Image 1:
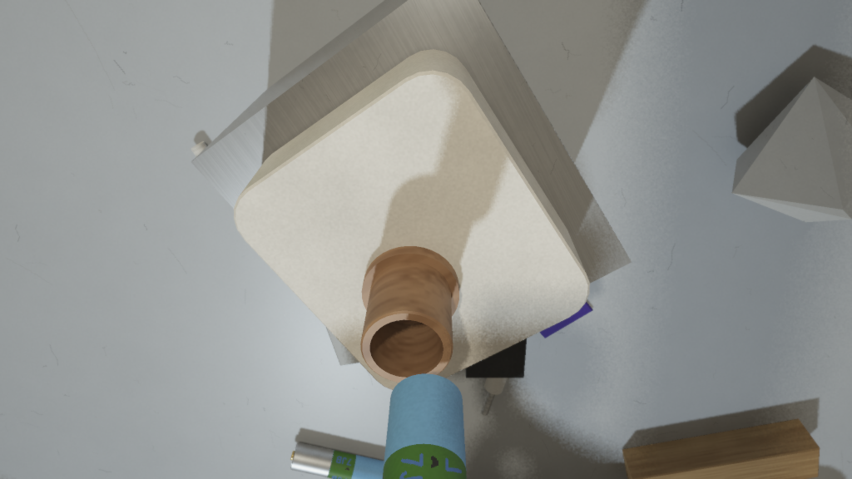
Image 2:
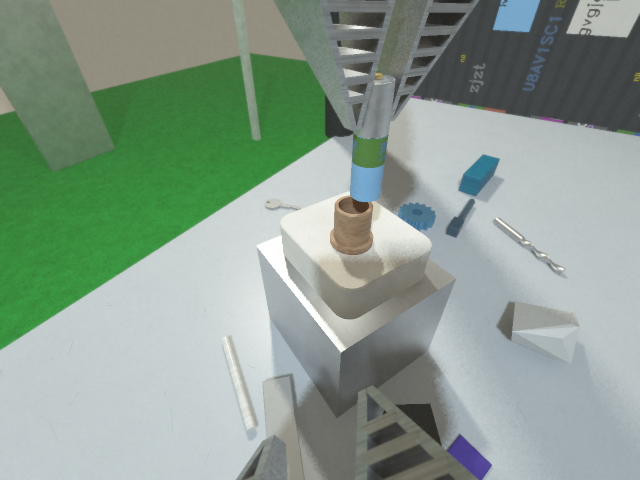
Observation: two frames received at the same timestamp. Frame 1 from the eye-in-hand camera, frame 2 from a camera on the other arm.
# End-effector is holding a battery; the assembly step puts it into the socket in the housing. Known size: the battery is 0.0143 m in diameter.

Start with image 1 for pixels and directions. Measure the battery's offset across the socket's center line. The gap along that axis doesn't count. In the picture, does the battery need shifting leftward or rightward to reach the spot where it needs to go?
It needs shifting leftward.
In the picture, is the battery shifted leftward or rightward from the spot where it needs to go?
It's shifted rightward.
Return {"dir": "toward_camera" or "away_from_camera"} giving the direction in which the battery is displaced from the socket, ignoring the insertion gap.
{"dir": "away_from_camera"}
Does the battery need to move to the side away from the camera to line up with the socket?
No
